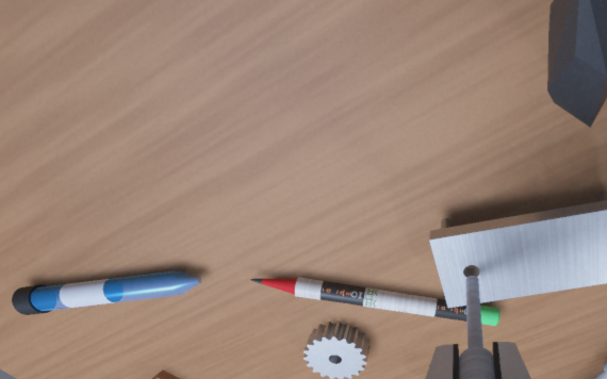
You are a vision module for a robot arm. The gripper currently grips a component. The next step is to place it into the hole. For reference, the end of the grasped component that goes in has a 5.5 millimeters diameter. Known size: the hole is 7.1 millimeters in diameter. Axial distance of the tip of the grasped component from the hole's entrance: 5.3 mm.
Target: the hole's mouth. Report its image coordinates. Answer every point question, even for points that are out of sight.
(471, 271)

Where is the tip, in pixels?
(472, 280)

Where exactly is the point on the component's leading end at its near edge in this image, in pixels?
(471, 275)

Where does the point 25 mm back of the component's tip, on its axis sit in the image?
(474, 321)

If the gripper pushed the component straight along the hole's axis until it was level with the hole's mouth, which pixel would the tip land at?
(471, 273)

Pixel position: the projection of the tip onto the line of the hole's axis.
(472, 279)

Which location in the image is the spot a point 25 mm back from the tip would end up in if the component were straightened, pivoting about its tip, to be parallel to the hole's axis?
(474, 321)
